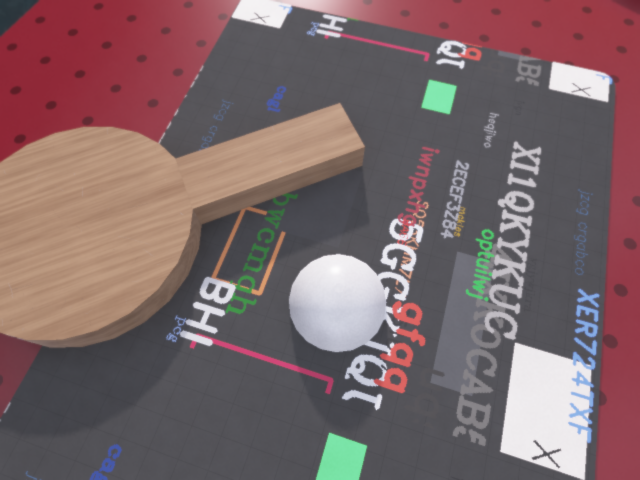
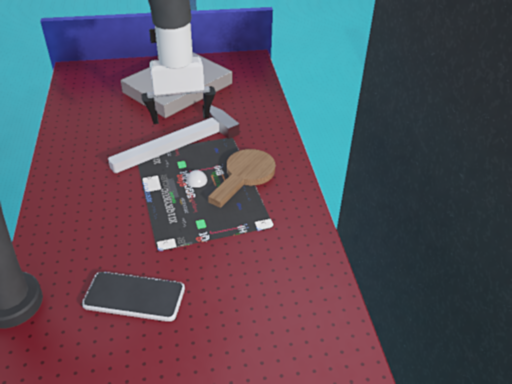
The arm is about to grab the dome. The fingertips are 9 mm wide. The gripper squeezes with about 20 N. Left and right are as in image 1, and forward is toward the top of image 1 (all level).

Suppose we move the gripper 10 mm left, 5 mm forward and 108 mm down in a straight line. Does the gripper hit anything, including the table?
No.
